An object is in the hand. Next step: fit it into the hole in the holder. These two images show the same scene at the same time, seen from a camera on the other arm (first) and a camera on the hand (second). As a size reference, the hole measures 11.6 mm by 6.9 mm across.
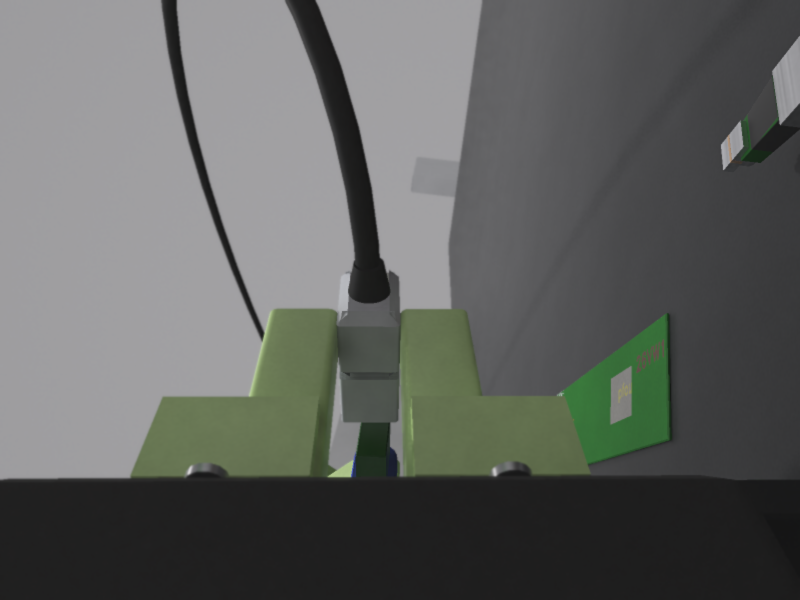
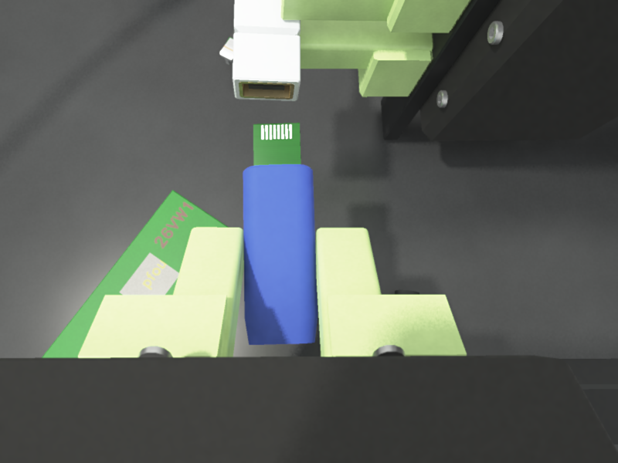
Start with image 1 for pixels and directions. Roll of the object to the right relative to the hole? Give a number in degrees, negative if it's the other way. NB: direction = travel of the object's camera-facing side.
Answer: -5
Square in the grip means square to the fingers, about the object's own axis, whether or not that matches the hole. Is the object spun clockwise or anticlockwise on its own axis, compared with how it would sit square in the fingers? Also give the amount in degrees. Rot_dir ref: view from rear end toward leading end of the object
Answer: 2 degrees anticlockwise
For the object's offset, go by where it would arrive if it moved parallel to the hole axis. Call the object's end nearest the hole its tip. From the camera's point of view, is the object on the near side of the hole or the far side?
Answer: The near side.
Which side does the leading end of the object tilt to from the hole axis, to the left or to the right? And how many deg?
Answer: 0 degrees
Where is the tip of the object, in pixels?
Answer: (373, 435)
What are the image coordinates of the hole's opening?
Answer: (370, 395)
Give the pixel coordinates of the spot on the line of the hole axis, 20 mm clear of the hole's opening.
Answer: (371, 459)
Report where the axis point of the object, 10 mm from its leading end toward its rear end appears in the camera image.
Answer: (373, 467)
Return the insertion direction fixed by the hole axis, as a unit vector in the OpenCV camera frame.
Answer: [0.02, -0.80, -0.59]
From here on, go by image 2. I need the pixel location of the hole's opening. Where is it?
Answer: (266, 90)
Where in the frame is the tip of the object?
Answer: (277, 128)
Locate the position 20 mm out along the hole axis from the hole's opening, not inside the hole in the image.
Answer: (265, 168)
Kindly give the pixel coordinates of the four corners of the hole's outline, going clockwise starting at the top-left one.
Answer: (242, 83), (291, 85), (289, 97), (243, 96)
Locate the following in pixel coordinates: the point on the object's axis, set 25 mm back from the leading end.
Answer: (279, 228)
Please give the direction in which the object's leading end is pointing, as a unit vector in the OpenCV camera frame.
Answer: [-0.03, -0.98, 0.17]
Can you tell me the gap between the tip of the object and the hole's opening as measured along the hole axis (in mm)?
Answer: 9.4
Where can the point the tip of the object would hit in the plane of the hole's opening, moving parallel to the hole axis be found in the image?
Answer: (277, 92)
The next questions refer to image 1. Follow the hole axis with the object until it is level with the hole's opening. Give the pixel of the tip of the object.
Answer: (373, 404)
